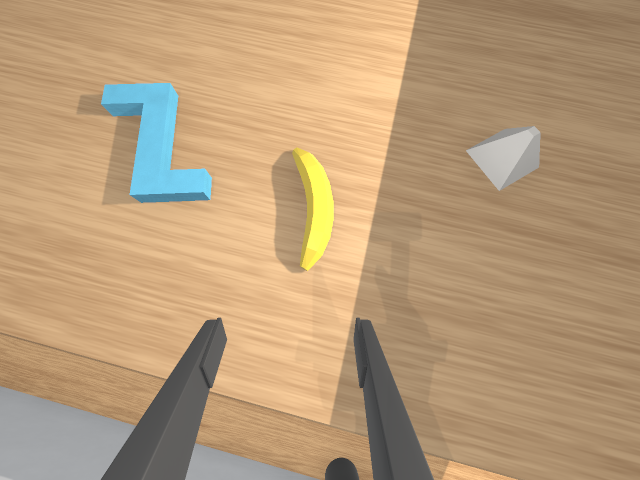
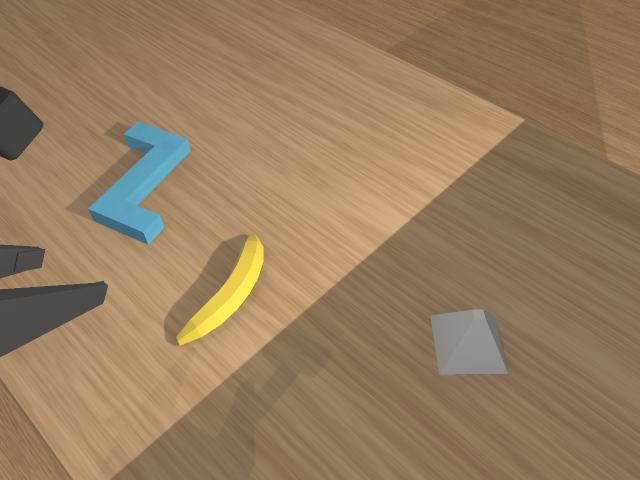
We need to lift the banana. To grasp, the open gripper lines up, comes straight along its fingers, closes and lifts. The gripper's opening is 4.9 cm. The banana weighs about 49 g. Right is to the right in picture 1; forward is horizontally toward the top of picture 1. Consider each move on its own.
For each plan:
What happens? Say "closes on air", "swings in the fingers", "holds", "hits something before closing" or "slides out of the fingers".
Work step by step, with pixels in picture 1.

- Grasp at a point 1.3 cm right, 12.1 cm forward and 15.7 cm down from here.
Open fingertips: (295, 201) and (342, 202)
Their height above the table: 1.2 cm
Way in: clear.
The fingers overlap it by 2.6 cm from their tips.
Width at the pads: 2.7 cm
Once gripped, the pads press on it head-on.
Weight: about 49 g
Center of mass: (315, 202)
The pads can hold that.
Answer: holds

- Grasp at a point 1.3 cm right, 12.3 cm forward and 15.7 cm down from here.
Open fingertips: (295, 199) and (342, 200)
Their height above the table: 1.2 cm
Way in: clear.
The fingers overlap it by 2.5 cm from their tips.
Width at the pads: 2.7 cm
Once gripped, the pads press on it head-on.
Weight: about 49 g
Center of mass: (315, 202)
The pads can hold that.
Answer: holds

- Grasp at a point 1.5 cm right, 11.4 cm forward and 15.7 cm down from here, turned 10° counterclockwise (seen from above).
Open fingertips: (297, 212) and (344, 204)
Their height above the table: 1.2 cm
Way in: clear.
The fingers overlap it by 2.5 cm from their tips.
Width at the pads: 2.9 cm
Once gripped, the pads press on it about 15° from head-on.
Weight: about 49 g
Center of mass: (315, 202)
The pads can hold that.
Answer: holds

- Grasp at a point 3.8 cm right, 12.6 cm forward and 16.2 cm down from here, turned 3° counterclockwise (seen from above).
Open fingertips: (320, 200) and (366, 199)
Their height above the table: 0.7 cm
Way in: a finger hits the banana at (321, 220).
Answer: hits something before closing

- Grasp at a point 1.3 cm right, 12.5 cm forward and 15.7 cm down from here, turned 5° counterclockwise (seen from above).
Open fingertips: (296, 200) and (342, 197)
Their height above the table: 1.2 cm
Way in: clear.
The fingers overlap it by 2.6 cm from their tips.
Width at the pads: 2.7 cm
Once gripped, the pads press on it head-on.
Weight: about 49 g
Center of mass: (315, 202)
The pads can hold that.
Answer: holds

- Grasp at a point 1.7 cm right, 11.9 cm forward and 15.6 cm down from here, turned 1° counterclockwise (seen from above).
Open fingertips: (299, 203) and (346, 203)
Their height above the table: 1.3 cm
Way in: clear.
The fingers overlap it by 2.4 cm from their tips.
Width at the pads: 2.7 cm
Once gripped, the pads press on it head-on.
Weight: about 49 g
Center of mass: (315, 202)
The pads can hold that.
Answer: holds
